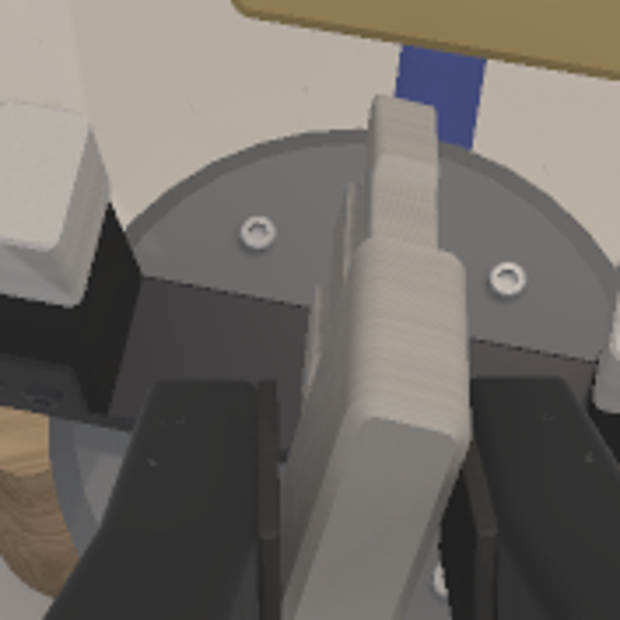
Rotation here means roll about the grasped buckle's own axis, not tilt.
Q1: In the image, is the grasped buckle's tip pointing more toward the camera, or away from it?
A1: Away

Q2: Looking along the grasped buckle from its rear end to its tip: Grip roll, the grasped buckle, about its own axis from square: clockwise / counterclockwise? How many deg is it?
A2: 14° clockwise
